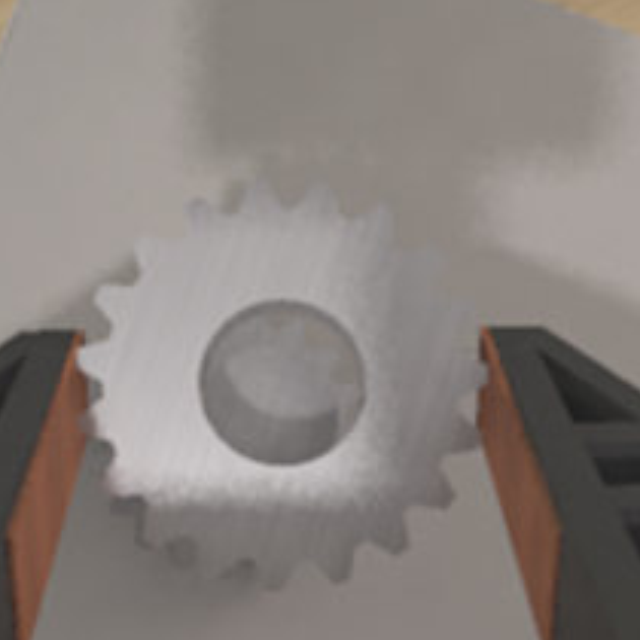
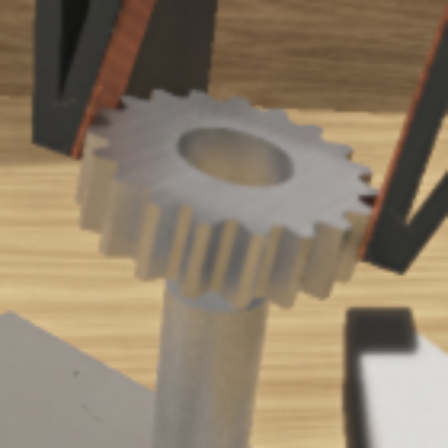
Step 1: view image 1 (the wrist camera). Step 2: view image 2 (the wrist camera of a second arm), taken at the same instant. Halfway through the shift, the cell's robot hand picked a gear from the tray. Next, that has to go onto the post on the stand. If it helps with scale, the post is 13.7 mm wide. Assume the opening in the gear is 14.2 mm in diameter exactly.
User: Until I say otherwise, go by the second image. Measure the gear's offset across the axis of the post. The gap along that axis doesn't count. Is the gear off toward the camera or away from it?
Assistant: toward
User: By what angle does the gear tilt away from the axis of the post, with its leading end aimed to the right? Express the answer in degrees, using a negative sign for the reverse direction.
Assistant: -7
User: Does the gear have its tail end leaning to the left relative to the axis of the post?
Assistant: No
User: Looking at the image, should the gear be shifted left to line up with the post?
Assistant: No
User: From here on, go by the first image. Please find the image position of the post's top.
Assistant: x=268, y=416
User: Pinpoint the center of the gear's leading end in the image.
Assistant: x=282, y=390
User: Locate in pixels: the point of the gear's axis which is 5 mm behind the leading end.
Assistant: x=282, y=386
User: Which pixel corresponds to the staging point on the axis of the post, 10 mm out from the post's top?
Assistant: x=280, y=410
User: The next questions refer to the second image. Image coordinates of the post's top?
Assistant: x=218, y=282
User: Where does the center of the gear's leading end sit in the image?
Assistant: x=219, y=224
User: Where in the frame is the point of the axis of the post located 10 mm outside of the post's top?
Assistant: x=227, y=213
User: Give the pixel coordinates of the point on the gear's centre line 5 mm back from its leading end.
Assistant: x=228, y=188
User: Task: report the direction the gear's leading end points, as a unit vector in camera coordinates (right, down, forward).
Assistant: [-0.25, 0.83, 0.50]
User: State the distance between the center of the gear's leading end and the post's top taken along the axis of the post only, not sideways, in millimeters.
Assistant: 9 mm
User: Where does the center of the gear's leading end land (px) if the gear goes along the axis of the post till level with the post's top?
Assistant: x=212, y=288
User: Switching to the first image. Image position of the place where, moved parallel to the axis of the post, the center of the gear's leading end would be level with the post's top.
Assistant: x=271, y=397
